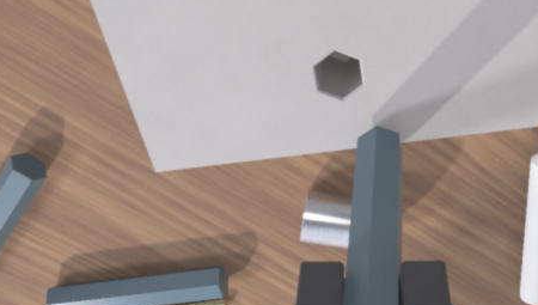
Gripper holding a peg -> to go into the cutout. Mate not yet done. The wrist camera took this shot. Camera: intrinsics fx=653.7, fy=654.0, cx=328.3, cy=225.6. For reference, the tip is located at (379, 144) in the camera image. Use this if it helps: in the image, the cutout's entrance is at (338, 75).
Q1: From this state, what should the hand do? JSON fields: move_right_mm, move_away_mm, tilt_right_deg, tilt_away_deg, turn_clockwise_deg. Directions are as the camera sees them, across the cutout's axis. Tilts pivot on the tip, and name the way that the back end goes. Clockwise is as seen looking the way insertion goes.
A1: {"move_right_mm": -11.7, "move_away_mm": -19.3, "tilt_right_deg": 2, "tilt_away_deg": -6, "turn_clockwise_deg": 2}
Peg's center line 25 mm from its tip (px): (377, 201)
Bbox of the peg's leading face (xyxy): [358, 125, 401, 162]
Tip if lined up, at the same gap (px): (338, 80)
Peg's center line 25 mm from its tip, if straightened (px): (381, 194)
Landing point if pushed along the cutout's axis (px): (379, 139)
